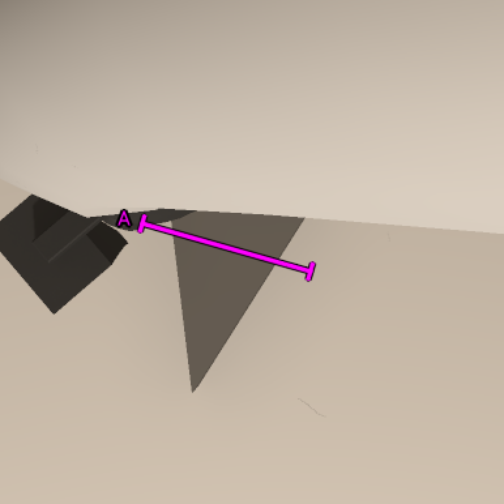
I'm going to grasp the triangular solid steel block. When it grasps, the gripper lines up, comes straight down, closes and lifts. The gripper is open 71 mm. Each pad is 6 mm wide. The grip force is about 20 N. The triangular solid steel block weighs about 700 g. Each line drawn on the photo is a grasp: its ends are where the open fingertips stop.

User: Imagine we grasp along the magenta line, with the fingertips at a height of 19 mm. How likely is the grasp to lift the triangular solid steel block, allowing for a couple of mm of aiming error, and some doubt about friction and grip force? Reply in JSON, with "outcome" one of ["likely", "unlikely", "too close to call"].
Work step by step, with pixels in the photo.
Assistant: Open fingertips: [142, 223] and [310, 271]
Way in: clear.
The fingers overlap it by 13 mm from their tips.
Width at the pads: 45 mm
Once gripped, the pads press on it about 20° from head-on.
Weight: about 700 g
Center of mass: [227, 247], 1 mm horizontally from the middle of where it's gripped
The pads can hold that.
Answer: {"outcome": "likely"}
